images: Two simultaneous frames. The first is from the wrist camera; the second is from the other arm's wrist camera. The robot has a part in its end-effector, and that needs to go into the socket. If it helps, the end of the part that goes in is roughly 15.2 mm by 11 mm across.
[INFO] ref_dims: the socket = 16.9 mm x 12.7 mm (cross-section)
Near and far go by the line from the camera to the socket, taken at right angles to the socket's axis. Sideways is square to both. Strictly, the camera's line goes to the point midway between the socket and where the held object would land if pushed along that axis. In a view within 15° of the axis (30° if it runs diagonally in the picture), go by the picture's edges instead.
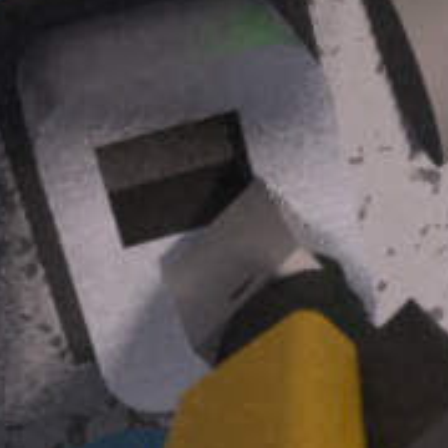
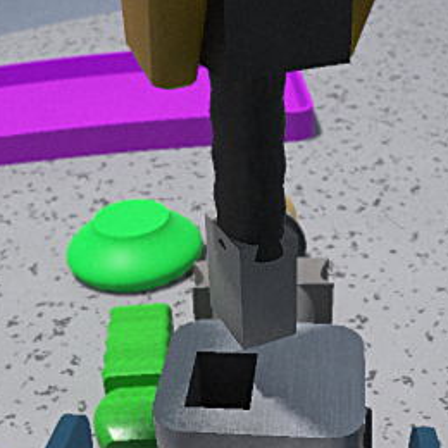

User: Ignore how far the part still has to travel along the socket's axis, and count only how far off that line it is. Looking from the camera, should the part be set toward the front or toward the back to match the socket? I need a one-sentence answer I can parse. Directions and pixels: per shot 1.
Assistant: It should be set toward the front.
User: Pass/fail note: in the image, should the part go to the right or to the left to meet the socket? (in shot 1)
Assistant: To the left
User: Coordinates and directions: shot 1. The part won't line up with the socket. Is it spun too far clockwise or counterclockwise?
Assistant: It's spun 31° too far counterclockwise.
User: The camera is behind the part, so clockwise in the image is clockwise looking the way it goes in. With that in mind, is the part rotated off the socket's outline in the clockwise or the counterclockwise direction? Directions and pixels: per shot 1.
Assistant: It's rotated off in the counterclockwise direction.
